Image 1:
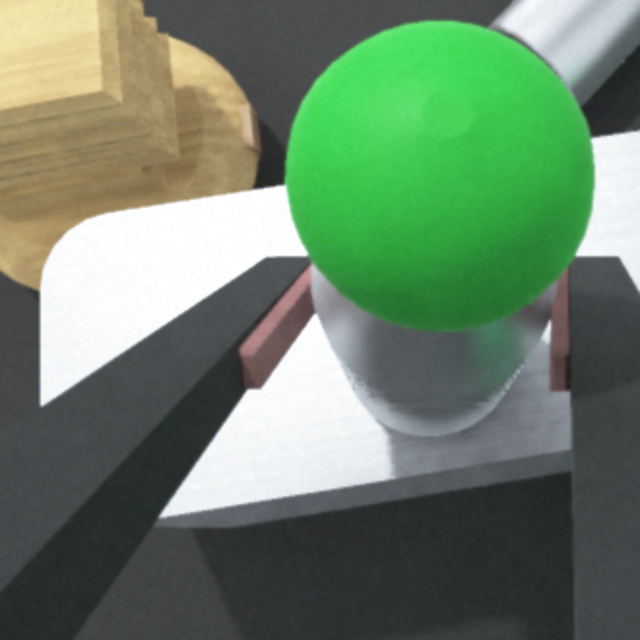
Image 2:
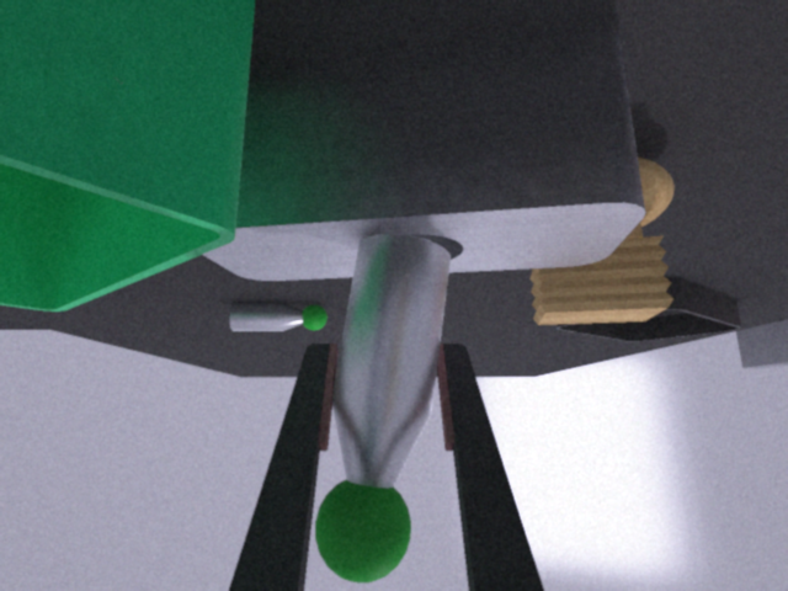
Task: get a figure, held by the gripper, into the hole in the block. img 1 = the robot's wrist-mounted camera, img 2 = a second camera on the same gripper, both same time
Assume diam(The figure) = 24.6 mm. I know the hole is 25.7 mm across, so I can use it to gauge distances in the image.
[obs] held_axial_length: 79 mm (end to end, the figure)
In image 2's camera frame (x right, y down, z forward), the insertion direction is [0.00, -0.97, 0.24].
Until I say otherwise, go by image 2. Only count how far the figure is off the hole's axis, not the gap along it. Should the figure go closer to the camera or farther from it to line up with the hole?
Farther
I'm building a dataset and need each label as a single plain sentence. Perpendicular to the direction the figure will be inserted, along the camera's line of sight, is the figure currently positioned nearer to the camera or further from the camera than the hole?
It is positioned nearer to the camera.
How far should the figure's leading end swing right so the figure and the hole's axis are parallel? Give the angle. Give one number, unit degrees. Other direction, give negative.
-9
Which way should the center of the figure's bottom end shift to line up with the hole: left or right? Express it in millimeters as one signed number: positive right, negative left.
+4
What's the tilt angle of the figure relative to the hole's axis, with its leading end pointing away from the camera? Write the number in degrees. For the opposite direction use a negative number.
+1
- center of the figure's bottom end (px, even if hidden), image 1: (430, 349)
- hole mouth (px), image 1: (409, 306)
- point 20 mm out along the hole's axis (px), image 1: (383, 268)
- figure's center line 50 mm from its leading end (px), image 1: (438, 249)
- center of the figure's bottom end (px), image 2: (404, 251)
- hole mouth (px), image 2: (417, 251)
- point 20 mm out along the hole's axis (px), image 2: (418, 321)
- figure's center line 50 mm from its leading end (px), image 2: (375, 446)
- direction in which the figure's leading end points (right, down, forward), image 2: [0.15, -0.96, 0.25]
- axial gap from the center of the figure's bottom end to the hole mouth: 2 mm
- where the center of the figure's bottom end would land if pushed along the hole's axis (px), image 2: (404, 242)
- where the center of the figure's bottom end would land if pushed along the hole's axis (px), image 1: (433, 352)
